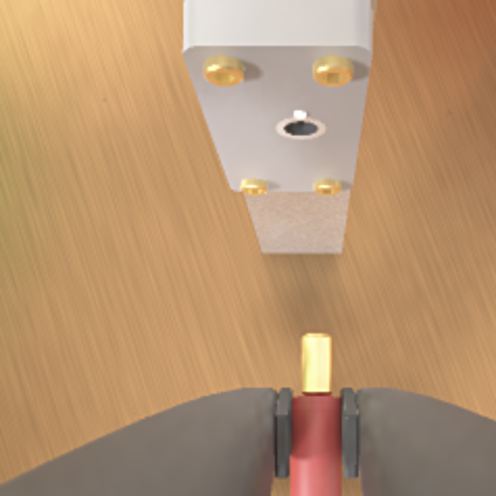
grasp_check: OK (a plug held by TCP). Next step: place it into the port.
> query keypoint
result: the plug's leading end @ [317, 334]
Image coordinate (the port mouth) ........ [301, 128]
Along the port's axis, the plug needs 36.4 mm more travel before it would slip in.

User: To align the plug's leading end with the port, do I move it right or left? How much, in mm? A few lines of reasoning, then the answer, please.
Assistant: Tip at [317, 334], port at [301, 128]
Gap along the axis ≈ 36.4 mm
Pushed straight in, it lands at [317, 135]
Its miss has a component of 16.0 px right
Scale that way ≈ 5.59 px/mm
Offset = 16.0 / 5.59 = 2.9 mm
=> left, 2.9 mm
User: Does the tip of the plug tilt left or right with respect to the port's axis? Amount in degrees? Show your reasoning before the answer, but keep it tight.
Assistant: Tip at [317, 334]
20 mm back along its center line: [316, 449]
If it were straight, that would be at [317, 449]
The difference has a component of 0.4 px left
At about 5.81 px/mm, that's 0.4 / 5.81 = 0.1 mm
Its tail end leans asin(0.1 / 20) = 0° that way
=> 0°
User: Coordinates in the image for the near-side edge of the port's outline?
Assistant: [300, 120]
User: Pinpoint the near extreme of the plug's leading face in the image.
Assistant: [317, 333]
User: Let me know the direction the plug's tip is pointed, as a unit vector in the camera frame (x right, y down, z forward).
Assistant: [0.00, -0.99, 0.11]
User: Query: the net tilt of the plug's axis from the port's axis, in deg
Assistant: 0°
